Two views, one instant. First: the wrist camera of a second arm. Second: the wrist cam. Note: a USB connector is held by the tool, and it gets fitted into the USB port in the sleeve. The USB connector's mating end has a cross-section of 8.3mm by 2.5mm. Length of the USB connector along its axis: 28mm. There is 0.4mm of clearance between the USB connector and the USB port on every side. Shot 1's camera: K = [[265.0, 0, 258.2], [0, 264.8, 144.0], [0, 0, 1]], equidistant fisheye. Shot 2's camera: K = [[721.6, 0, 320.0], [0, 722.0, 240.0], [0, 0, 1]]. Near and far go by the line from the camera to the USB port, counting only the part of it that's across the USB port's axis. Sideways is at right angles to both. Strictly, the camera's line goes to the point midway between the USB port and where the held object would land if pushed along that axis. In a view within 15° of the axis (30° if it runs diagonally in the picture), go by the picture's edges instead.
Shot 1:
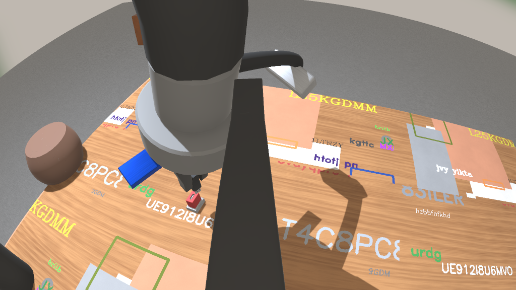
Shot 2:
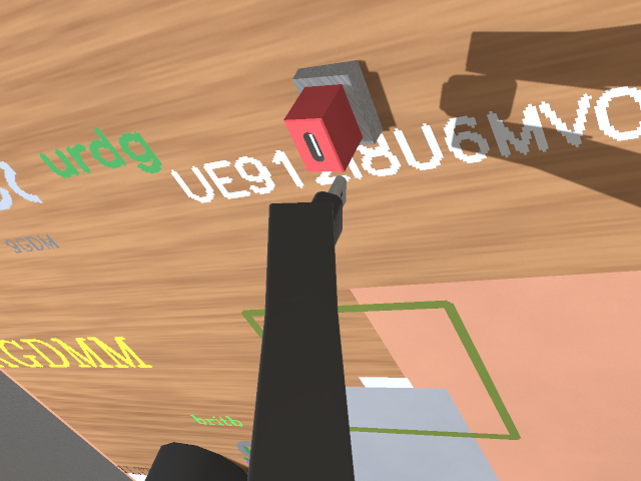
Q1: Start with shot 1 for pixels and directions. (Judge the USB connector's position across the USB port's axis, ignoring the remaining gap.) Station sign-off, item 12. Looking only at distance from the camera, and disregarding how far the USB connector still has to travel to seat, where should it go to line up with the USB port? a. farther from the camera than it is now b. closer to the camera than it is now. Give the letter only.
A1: a
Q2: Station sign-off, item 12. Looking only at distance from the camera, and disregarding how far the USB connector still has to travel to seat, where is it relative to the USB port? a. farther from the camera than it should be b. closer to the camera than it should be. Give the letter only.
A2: b
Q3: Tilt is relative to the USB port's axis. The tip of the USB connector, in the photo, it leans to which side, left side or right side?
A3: left
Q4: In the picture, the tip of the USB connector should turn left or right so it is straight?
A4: right
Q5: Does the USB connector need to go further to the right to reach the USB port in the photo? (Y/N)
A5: N
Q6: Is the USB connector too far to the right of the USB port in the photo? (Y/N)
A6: Y
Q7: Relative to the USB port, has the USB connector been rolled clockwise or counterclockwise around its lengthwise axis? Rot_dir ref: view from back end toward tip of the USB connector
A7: clockwise
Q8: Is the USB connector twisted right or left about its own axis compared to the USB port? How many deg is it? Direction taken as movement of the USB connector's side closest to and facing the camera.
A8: left, 20°
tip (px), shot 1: (198, 191)
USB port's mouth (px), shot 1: (192, 196)
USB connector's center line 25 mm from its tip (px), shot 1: (193, 177)
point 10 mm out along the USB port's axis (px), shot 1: (189, 191)
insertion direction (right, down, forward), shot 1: [0.10, 0.74, 0.67]
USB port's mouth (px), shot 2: (313, 147)
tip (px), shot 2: (341, 188)
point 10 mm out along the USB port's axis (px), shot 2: (297, 176)
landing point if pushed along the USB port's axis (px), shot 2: (364, 144)
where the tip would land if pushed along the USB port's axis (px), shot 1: (201, 199)
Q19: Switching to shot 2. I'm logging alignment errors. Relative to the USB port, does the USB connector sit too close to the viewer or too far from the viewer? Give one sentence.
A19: It sits too close to the viewer.
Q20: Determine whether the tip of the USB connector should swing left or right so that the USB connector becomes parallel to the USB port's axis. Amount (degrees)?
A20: 0°
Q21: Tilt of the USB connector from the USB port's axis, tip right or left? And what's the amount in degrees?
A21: 0°
